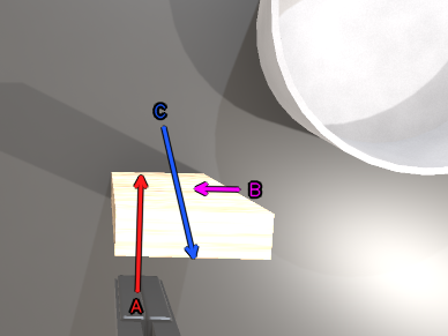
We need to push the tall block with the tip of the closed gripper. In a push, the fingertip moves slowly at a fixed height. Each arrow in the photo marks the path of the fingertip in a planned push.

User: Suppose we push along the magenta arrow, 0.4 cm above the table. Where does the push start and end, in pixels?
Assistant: From (238, 189) to (196, 188)

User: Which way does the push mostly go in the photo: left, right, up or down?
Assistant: left

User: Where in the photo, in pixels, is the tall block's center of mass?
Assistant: (170, 204)

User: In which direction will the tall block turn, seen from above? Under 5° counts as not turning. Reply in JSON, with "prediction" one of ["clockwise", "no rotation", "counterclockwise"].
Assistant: {"prediction": "no rotation"}
